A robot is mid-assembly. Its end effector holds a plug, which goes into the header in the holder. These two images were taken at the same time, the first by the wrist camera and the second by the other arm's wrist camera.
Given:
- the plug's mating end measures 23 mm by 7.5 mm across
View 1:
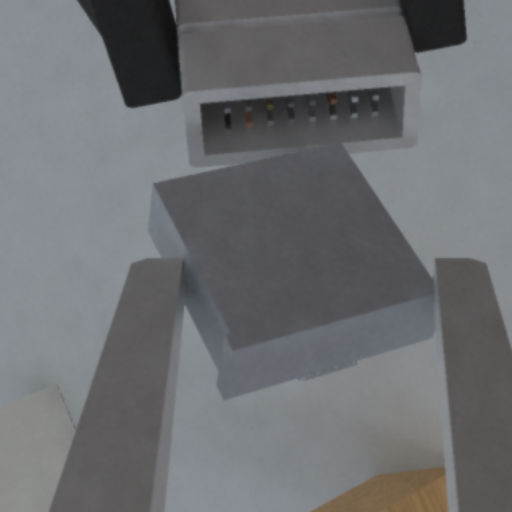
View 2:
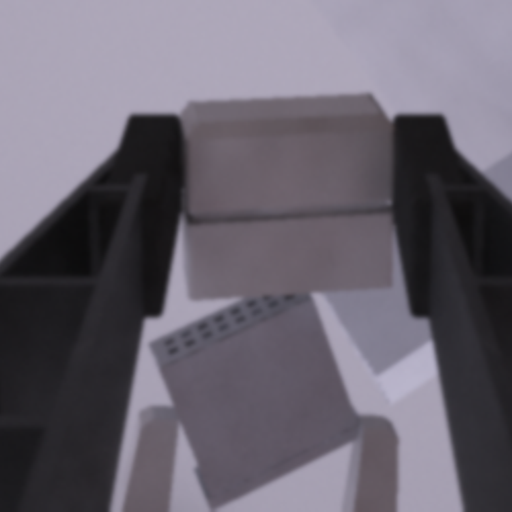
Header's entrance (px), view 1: [303, 120]
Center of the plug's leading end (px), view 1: [245, 184]
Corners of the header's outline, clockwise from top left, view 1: [199, 103], [405, 85], [402, 137], [204, 155]
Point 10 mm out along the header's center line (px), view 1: [314, 180]
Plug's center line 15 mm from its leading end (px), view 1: [300, 279]
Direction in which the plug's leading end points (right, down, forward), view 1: [-0.44, -0.66, 0.61]
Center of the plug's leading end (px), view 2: [229, 319]
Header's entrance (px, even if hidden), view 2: [285, 274]
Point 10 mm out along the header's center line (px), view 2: [286, 341]
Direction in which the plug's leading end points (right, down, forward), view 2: [-0.30, -0.90, -0.30]
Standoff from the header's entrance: 7 mm
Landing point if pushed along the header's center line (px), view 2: [228, 270]
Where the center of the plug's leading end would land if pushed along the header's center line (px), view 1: [239, 140]
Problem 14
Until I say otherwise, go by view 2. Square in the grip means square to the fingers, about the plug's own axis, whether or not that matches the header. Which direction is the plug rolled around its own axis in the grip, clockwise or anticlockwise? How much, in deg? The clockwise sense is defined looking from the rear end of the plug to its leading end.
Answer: 10.3° clockwise
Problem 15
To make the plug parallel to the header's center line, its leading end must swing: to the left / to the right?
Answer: Right
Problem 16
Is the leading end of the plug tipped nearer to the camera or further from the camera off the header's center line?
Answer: Nearer
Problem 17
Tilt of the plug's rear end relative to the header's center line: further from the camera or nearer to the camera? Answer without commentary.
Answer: Further
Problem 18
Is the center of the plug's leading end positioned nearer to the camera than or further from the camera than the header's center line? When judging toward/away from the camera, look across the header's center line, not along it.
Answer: Further
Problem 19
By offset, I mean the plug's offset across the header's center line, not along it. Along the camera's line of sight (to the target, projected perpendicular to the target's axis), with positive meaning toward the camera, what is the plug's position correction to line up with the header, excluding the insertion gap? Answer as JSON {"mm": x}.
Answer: {"mm": 1}
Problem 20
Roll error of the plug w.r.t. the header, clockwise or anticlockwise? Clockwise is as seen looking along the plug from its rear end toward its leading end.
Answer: Clockwise
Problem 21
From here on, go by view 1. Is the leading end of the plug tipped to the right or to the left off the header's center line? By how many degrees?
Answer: 17.8° left
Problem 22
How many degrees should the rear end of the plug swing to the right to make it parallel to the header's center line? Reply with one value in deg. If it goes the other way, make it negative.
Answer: -17.8
